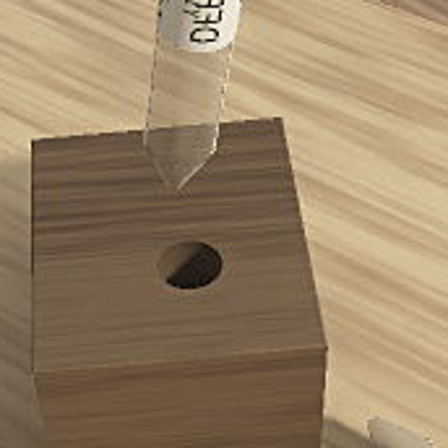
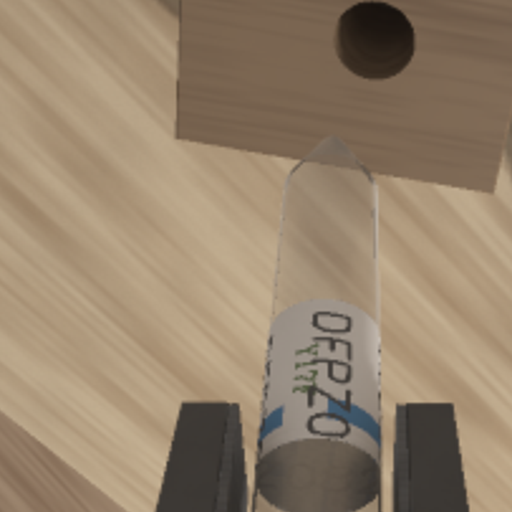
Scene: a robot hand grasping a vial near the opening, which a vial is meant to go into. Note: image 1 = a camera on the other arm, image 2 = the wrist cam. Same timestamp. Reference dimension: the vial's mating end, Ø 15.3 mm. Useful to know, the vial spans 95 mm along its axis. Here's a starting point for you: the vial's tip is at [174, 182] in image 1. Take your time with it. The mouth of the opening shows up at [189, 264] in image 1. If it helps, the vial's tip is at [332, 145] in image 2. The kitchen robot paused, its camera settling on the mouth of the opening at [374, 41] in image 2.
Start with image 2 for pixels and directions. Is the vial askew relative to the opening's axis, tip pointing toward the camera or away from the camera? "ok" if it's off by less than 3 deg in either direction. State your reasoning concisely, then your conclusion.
Tip at [332, 145]
50 mm back along its center line: [323, 355]
If it were straight, that would be at [278, 313]
The difference has a component of 29.9 px away from the camera
At about 5.96 px/mm, that's 29.9 / 5.96 = 5.0 mm
Its tail end leans asin(5.0 / 50) = 6° that way, so its tip points toward the camera
Answer: Toward

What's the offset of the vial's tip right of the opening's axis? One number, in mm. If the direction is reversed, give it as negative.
-1.6

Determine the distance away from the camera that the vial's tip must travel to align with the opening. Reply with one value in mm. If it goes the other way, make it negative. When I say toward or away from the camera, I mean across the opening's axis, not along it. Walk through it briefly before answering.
Image 2: tip at [332, 145], opening at [374, 41]
Image 1: tip at [174, 182], opening at [189, 264]
Let g be the gap along the axis, d the offset away from image 2's camera, and s the offset to the right in image 2
s ≈ -1.6 mm
In image 2 it looks 18.8 mm out along the axis: 0.37 g + 0.93 d + 0.01 s = 18.8
In image 1 it looks 18.3 mm out along the axis: 0.68 g - 0.73 d - 0.09 s = 18.3
Solving: g = 33.9 mm, d = 6.7 mm
Answer: -6.7
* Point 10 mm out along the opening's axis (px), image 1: [188, 236]
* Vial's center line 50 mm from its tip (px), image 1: [198, 12]
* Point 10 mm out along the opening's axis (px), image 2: [368, 60]
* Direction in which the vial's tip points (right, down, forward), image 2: [-0.02, -0.65, 0.76]
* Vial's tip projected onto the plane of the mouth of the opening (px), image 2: [356, 69]
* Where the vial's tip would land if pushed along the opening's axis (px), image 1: [180, 285]

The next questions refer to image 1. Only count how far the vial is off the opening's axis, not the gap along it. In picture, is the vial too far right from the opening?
No

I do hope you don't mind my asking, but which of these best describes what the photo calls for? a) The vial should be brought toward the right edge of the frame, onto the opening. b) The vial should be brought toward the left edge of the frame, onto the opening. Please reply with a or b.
a
